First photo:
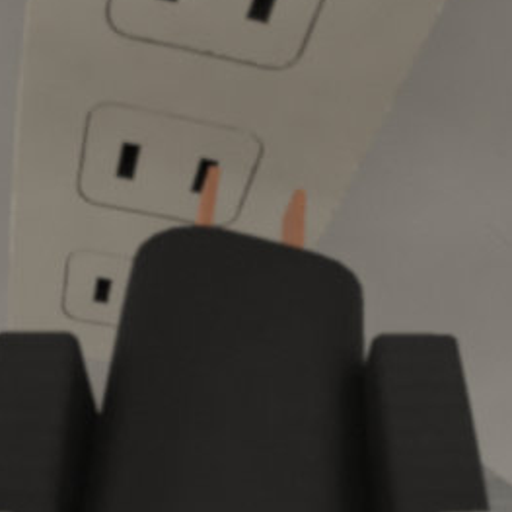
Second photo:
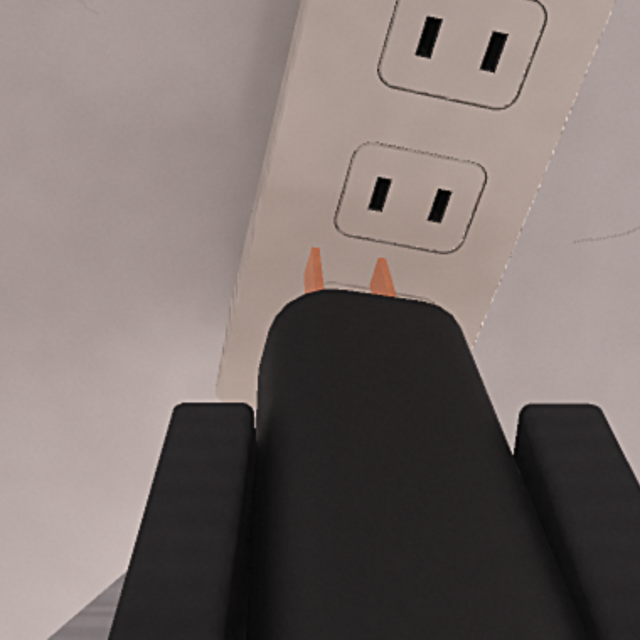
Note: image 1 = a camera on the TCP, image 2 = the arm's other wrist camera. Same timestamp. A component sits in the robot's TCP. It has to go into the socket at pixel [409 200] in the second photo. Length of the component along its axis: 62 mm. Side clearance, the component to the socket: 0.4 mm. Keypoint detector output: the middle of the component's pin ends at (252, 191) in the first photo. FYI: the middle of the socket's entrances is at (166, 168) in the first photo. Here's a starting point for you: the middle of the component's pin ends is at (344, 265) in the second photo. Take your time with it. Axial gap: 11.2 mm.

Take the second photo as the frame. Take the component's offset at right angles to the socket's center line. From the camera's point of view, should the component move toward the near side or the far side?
Toward the near side.
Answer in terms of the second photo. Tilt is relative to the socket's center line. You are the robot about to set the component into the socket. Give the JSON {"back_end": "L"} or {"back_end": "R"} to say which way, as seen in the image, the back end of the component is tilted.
{"back_end": "R"}
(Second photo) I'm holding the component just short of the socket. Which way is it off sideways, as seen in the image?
Left.
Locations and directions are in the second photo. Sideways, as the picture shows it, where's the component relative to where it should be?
Too far left
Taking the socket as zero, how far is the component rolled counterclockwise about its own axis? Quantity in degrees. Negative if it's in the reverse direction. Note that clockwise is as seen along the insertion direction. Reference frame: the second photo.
0
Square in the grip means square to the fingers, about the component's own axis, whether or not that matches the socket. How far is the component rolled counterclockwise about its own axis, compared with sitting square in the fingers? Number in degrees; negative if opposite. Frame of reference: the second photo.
-14
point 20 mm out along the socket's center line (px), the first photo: (153, 260)
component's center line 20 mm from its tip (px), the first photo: (241, 299)
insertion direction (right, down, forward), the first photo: [0.01, -0.84, 0.55]
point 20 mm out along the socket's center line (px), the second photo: (432, 272)
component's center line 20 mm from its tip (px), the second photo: (360, 360)
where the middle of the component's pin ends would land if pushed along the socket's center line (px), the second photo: (341, 226)
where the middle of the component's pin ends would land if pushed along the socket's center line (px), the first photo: (254, 143)
